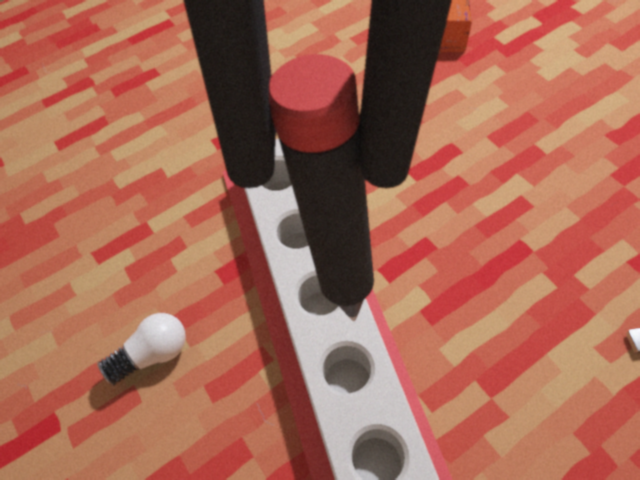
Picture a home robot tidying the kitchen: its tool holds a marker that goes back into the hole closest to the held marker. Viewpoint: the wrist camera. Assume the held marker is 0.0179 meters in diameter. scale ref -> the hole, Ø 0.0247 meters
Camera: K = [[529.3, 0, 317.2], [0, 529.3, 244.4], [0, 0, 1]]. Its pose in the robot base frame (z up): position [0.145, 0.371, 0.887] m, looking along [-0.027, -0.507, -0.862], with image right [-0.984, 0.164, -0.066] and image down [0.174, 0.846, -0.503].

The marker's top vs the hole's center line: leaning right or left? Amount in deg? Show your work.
Leading end at [353, 319]
50 mm back along its center line: [341, 250]
If it were straight, that would be at [352, 253]
The difference has a component of 11.4 px left
At about 3.42 px/mm, that's 11.4 / 3.42 = 3.3 mm
Its top leans asin(3.3 / 50) = 4° that way, so its leading end points right
=> Left, 4°
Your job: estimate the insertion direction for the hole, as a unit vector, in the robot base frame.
[0.00, 0.00, -1.00]
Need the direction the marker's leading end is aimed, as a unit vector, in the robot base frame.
[-0.06, 0.04, -1.00]
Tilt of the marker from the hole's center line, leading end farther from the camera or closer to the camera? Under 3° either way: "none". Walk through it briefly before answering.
If it were straight, the marker would be seen about 22° from end-on
It's seen about 24° from end-on
Its top leans 24 - 22 = 2° farther from the camera, so its leading end points closer to the camera
=> none
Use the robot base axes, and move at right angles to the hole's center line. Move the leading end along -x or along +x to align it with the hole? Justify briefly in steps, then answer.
Move right ≈ -3.9 mm, along [-0.99, 0.16, 0.00]
Move farther from the camera ≈ 5.1 mm, along [-0.16, -0.99, 0.00]
x: -3.9 × -0.99 + 5.1 × -0.16 = 3.0 mm
=> +x
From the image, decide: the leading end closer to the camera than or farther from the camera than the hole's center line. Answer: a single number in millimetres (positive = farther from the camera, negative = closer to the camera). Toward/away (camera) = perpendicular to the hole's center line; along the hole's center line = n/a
-5.1
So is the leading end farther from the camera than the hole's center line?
No
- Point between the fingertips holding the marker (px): [317, 150]
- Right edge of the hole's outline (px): [371, 367]
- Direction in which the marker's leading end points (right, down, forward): [0.13, 0.53, 0.84]
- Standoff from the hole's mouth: 76.1 mm
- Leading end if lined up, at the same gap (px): [342, 307]
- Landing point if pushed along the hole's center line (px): [354, 377]
